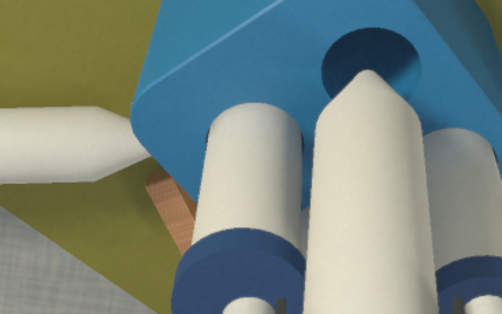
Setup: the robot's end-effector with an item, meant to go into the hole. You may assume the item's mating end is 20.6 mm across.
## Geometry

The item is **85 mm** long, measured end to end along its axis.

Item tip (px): [367, 80]
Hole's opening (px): [371, 71]
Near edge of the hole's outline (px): [366, 27]
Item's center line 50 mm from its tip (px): [370, 250]
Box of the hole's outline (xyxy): [321, 27, 421, 114]
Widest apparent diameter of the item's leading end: 24 px
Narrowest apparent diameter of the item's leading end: 21 px
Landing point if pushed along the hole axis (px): [366, 71]
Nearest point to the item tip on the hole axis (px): [372, 80]
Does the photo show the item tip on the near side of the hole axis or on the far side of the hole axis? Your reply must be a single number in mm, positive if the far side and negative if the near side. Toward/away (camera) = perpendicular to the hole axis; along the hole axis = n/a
0
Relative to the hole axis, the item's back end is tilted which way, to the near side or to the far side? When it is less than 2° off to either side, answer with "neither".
neither
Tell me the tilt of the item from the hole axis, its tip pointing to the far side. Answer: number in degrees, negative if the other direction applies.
-1
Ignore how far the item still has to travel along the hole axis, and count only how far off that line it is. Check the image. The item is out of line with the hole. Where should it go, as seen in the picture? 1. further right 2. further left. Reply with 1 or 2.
1
